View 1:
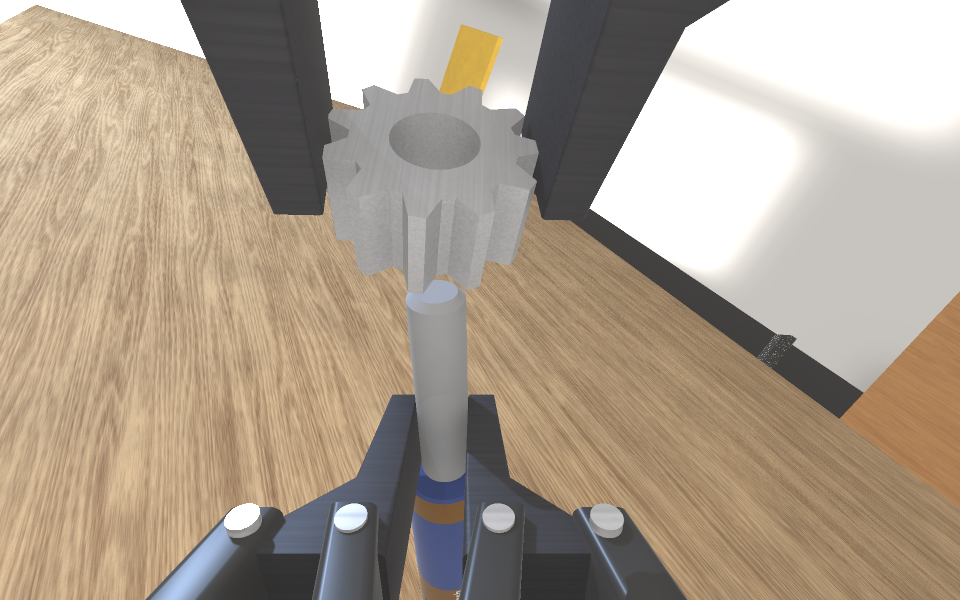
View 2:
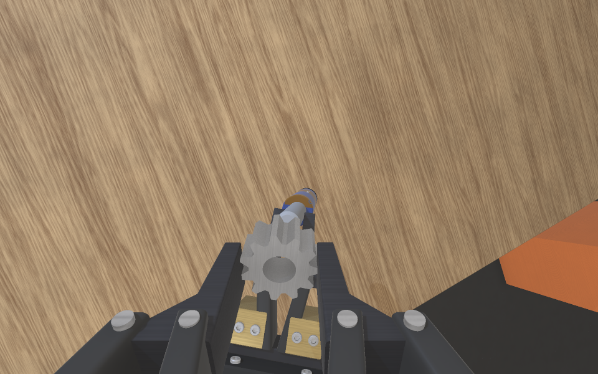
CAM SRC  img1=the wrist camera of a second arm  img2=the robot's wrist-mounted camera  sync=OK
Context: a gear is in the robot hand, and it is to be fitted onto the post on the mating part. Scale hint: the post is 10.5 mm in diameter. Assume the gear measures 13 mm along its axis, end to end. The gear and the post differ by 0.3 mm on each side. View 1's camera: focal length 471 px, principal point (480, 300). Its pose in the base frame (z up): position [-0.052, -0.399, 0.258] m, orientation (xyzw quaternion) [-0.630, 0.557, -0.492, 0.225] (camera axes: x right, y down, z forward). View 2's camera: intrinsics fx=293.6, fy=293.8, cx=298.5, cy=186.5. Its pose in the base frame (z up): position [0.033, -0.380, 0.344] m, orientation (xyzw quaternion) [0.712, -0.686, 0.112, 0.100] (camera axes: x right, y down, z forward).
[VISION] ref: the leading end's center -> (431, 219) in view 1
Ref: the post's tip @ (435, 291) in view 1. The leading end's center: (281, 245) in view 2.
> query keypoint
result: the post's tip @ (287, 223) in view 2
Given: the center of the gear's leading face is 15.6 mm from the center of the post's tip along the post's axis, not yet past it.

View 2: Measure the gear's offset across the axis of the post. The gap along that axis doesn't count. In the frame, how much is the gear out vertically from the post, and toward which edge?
5.6 mm, toward the bottom edge

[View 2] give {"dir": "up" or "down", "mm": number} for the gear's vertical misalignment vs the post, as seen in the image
{"dir": "down", "mm": 5.6}

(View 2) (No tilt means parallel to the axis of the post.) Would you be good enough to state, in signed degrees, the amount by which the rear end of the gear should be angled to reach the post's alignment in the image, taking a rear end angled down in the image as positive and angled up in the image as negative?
-22°

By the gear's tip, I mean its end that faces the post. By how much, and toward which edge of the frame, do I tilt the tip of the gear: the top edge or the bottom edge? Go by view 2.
22° toward the bottom edge
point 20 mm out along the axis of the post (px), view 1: (428, 177)
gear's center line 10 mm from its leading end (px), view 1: (434, 162)
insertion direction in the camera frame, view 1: [0.00, 0.84, 0.54]
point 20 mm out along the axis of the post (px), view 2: (280, 233)
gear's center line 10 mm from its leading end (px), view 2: (280, 263)
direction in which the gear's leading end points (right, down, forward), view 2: [0.01, -0.42, 0.91]
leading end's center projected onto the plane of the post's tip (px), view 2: (287, 236)
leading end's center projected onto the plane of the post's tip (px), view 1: (436, 309)

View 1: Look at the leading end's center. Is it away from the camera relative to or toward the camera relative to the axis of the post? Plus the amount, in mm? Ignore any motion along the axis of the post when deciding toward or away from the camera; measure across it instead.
5.6 mm toward

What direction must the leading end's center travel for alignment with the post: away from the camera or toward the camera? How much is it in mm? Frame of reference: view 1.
5.6 mm away

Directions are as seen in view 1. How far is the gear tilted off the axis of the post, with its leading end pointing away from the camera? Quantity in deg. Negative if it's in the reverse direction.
+22
